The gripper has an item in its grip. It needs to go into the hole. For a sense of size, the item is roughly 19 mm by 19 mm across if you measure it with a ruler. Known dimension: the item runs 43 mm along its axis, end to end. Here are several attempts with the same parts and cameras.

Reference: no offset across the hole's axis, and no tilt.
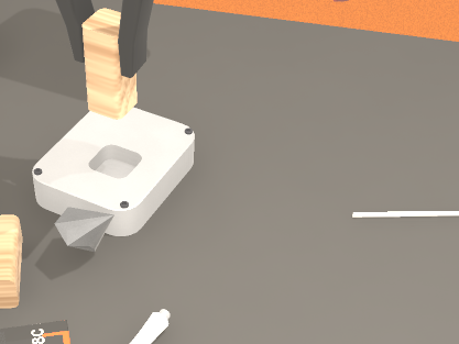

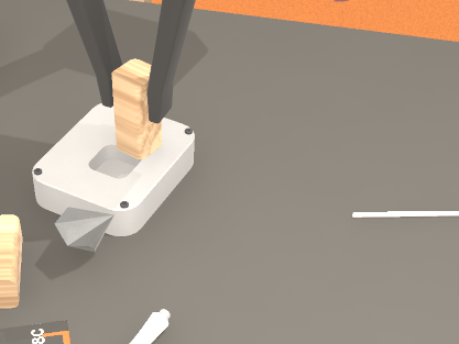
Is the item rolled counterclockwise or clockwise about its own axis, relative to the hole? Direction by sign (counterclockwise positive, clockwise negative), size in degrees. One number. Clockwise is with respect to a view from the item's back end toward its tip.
-10
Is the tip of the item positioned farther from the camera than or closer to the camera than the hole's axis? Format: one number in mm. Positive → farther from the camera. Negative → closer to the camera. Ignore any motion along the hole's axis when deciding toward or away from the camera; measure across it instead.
12.0
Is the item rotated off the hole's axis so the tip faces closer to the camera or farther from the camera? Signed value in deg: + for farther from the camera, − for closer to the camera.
-1
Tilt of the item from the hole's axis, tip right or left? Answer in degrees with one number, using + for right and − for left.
1

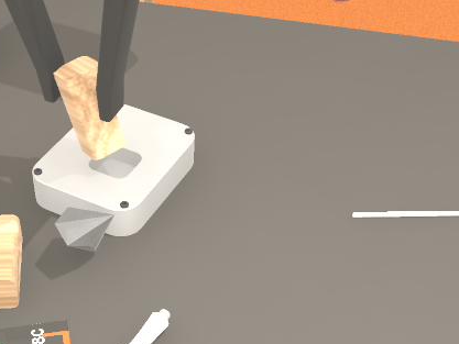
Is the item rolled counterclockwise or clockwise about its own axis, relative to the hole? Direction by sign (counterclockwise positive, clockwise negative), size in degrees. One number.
-30
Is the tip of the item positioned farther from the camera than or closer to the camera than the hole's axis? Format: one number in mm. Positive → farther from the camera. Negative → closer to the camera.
-1.1
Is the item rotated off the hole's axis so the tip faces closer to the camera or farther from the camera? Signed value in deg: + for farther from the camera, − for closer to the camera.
-10
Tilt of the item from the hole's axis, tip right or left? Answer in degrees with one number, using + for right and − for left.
15

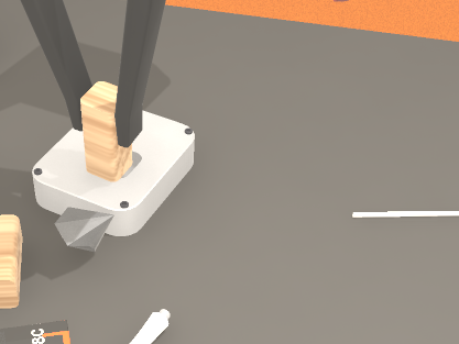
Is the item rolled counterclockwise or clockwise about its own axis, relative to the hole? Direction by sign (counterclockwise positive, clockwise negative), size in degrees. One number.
-1
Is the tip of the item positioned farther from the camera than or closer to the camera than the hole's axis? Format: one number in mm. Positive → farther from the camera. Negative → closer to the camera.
-4.8
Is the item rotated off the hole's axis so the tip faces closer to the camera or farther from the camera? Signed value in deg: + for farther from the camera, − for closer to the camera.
4
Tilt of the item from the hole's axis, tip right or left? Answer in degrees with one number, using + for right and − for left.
0

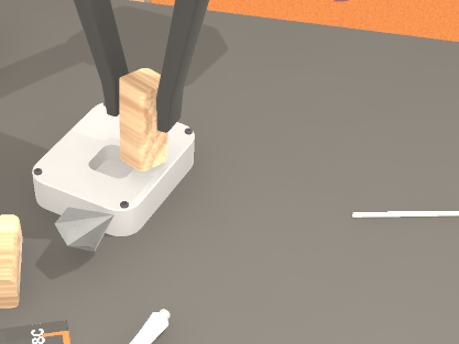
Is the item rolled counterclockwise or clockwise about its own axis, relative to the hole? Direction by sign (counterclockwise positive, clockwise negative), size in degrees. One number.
-19
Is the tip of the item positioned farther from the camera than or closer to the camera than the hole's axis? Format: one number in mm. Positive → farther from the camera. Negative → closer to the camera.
-2.6
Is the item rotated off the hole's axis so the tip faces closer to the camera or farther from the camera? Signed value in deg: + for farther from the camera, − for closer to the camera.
-5
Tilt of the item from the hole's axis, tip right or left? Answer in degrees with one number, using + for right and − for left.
-1

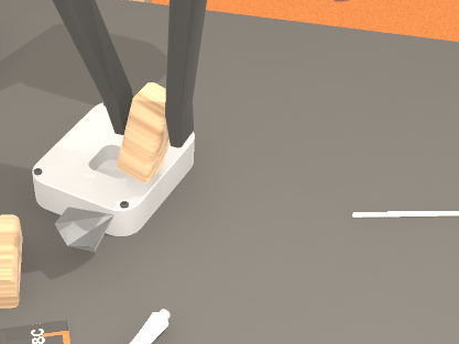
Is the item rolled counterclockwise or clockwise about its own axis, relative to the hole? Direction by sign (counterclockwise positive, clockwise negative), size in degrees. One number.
0
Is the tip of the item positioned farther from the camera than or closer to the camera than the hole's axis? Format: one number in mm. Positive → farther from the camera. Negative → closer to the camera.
-8.7
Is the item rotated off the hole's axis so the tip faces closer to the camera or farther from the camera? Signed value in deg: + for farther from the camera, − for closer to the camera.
8
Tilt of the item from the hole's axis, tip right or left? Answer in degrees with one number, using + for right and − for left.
-12

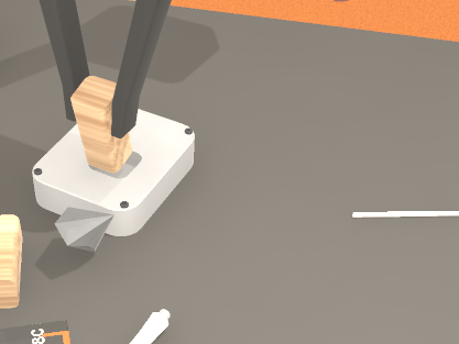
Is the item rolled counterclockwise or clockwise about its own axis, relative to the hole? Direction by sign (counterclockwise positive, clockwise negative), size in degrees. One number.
0
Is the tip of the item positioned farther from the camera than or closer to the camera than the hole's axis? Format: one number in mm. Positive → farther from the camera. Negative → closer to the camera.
1.6
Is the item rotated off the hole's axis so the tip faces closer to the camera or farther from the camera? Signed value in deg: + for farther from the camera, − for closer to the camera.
9
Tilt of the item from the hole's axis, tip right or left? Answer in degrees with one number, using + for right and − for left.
7

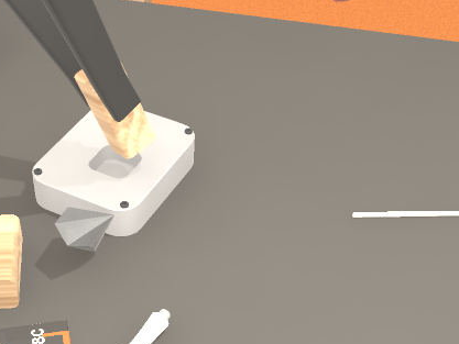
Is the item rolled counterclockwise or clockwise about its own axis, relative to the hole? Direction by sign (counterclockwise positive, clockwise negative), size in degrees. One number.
-25
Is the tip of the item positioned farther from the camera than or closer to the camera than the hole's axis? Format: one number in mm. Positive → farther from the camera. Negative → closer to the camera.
-5.7
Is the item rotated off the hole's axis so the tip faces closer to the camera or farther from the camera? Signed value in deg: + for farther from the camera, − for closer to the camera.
-3
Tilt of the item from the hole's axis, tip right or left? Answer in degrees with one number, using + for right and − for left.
21
